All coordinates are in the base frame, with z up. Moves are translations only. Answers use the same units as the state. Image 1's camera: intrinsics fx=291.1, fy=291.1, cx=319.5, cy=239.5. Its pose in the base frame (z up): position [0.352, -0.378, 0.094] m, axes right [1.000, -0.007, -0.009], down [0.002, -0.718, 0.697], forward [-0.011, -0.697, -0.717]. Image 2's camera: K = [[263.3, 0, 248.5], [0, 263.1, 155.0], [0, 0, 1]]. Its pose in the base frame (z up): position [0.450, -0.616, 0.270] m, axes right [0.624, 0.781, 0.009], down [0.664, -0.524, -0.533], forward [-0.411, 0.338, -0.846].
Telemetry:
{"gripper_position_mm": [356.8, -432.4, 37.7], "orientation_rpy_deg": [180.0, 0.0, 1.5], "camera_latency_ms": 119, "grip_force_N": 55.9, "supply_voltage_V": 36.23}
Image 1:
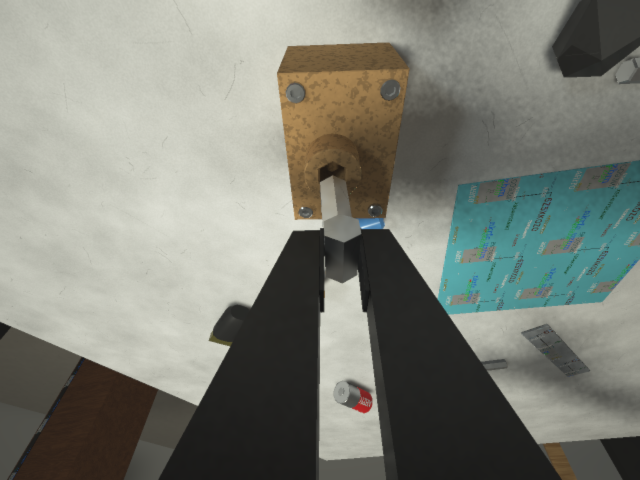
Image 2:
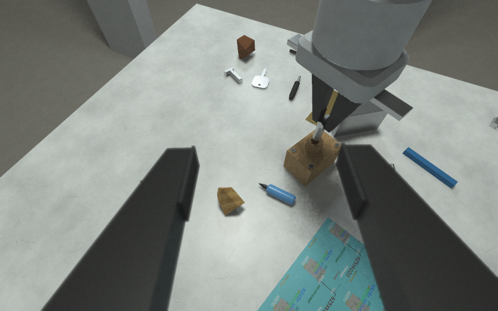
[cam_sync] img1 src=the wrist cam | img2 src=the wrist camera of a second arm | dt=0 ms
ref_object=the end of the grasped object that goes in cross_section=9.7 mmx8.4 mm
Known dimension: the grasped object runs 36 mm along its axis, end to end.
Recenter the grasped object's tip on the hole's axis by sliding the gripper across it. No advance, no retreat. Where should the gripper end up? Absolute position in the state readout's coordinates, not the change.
[356.9, -432.3, 37.7]
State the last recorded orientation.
[180.0, 0.0, 1.5]
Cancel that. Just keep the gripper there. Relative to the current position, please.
[0.0, 0.0, 0.0]
